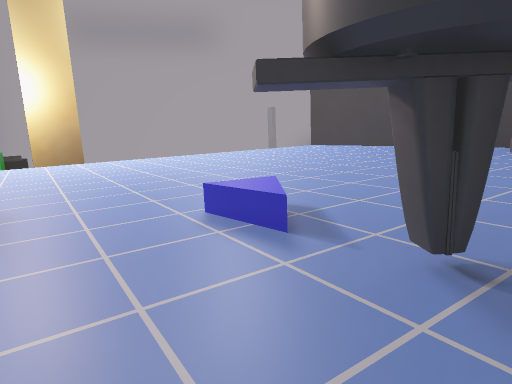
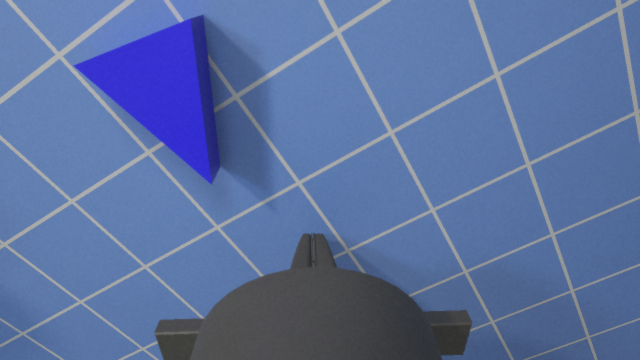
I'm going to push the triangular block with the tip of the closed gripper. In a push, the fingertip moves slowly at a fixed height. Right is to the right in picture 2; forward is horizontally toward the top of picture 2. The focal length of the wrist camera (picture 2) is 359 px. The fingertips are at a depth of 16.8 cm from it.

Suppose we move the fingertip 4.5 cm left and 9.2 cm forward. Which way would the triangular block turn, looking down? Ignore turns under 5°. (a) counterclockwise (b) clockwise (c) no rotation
a

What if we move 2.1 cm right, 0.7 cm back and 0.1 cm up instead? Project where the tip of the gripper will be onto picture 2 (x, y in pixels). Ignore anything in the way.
(356, 256)

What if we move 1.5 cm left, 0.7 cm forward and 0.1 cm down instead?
(279, 231)
